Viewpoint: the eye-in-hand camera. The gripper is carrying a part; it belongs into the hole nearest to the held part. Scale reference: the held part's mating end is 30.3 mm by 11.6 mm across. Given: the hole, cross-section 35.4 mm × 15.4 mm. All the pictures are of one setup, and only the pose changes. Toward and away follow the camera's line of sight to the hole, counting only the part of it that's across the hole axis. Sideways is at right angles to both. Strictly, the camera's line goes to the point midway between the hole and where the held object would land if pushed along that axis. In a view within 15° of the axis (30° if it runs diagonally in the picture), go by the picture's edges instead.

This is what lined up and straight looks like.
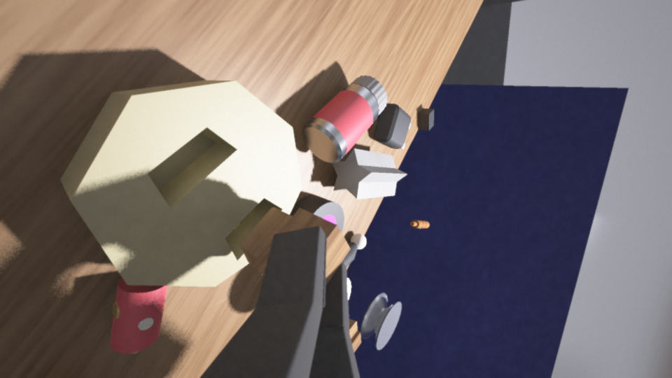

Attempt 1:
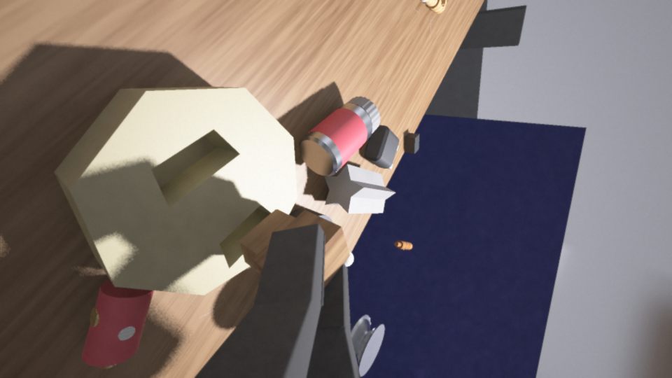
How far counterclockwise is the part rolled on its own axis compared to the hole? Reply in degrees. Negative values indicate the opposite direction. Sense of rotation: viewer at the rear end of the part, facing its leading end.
-3.3
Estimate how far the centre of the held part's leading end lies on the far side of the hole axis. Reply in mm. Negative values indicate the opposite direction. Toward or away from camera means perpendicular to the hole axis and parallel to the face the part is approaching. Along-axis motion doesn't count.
1
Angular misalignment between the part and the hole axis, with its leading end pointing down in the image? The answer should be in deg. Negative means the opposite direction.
-2.3
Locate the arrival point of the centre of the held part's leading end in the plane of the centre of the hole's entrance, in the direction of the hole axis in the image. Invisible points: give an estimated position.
[254, 226]

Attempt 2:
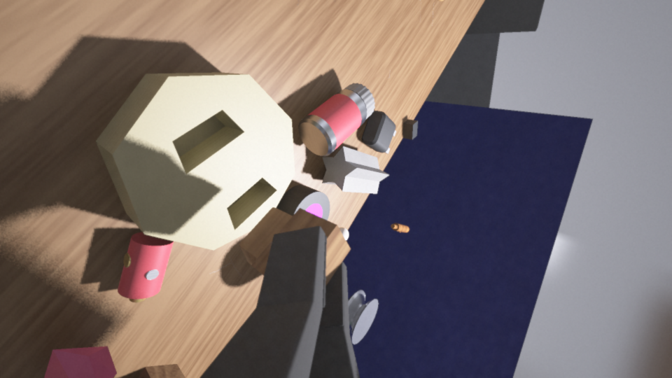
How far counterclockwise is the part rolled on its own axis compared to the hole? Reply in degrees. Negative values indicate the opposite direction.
4.6
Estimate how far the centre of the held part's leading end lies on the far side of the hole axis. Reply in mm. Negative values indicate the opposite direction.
-7
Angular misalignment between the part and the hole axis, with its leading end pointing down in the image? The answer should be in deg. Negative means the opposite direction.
0.9
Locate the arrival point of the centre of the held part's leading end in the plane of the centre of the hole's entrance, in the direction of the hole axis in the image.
[232, 211]

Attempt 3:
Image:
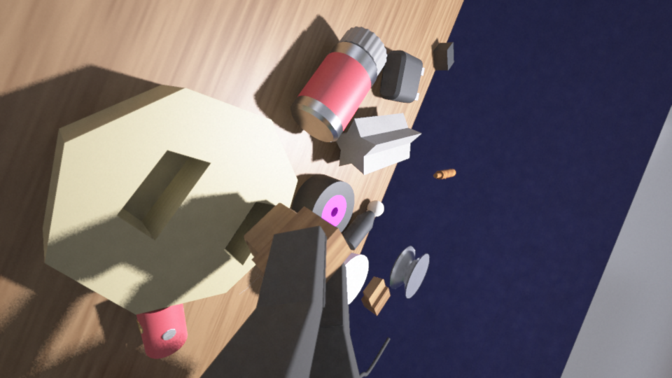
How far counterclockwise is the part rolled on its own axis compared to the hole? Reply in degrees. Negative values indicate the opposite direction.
-15.2
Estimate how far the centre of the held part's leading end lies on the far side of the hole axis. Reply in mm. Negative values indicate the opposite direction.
3
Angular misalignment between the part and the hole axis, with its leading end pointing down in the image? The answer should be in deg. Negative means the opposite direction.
-3.8
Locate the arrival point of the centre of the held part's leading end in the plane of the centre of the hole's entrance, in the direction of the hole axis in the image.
[263, 222]

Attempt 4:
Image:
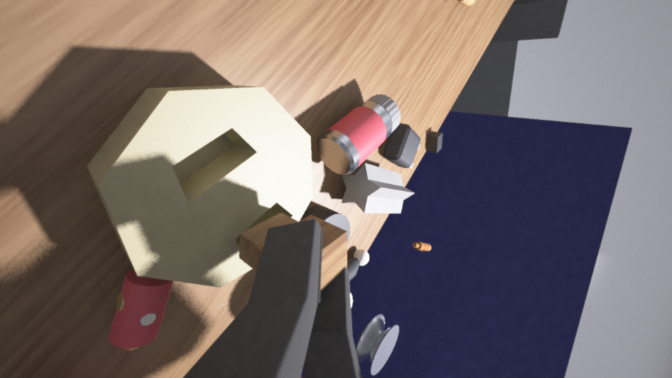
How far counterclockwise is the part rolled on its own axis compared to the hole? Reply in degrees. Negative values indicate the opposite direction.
-21.3
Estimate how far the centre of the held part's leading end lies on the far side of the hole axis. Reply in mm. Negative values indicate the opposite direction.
-3
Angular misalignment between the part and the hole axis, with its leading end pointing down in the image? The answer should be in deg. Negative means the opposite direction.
1.8
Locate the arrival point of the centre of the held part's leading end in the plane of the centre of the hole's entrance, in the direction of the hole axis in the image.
[259, 229]

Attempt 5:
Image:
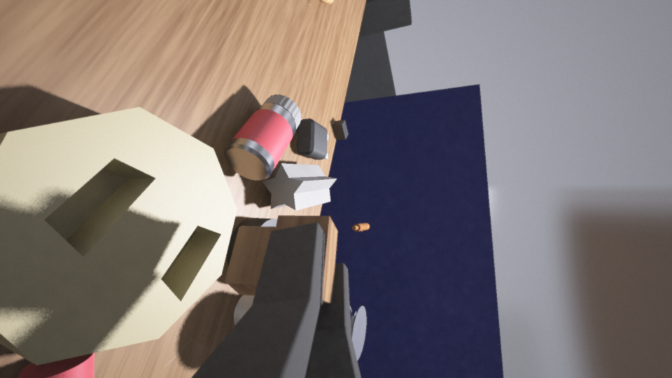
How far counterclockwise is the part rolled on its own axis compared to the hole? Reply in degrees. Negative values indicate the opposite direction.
13.2
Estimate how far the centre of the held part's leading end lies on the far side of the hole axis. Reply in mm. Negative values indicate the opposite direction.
1
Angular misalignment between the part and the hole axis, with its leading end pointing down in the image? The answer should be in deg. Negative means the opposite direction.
4.7
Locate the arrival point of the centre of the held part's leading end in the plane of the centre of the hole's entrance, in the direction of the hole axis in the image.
[195, 250]

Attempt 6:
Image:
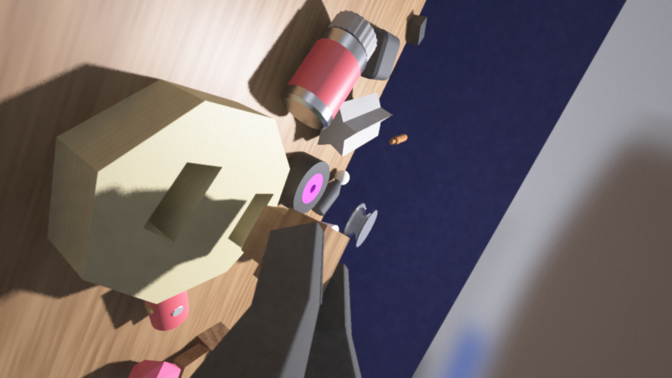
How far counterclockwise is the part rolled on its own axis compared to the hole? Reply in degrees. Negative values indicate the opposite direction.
-2.5
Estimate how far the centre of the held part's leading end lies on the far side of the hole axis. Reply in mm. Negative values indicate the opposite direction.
-7
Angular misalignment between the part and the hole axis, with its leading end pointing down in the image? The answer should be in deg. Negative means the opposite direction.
2.0
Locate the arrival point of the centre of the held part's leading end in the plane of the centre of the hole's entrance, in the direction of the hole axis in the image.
[242, 216]

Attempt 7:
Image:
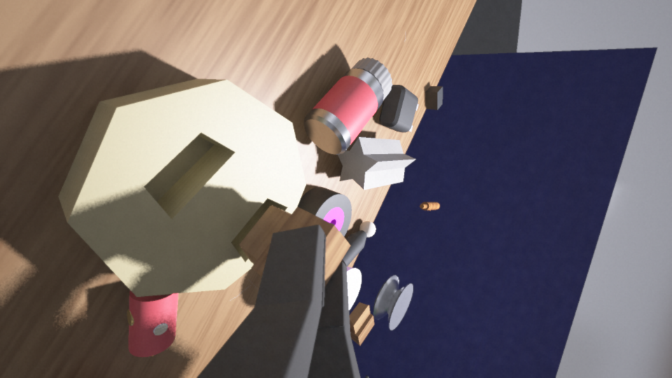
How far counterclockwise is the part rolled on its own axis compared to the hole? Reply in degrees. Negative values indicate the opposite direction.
0.0
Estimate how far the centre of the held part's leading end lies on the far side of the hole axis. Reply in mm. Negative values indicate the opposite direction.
0
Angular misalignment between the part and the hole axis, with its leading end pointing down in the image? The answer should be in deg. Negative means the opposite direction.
0.0
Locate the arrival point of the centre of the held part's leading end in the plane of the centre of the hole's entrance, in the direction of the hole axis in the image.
[258, 227]
